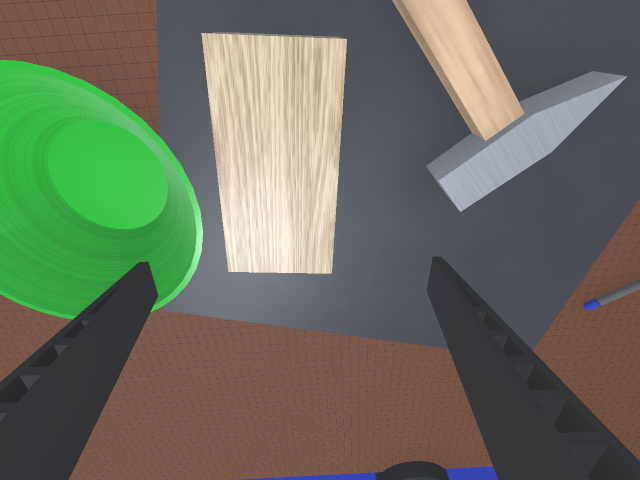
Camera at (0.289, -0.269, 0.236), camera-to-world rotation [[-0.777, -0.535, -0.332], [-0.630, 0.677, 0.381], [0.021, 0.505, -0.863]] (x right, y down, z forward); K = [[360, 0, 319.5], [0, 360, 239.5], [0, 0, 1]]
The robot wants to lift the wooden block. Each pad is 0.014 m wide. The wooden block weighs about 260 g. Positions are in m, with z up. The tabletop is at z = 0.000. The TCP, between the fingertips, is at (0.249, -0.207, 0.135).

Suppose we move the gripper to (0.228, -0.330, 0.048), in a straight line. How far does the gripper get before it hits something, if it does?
All the way
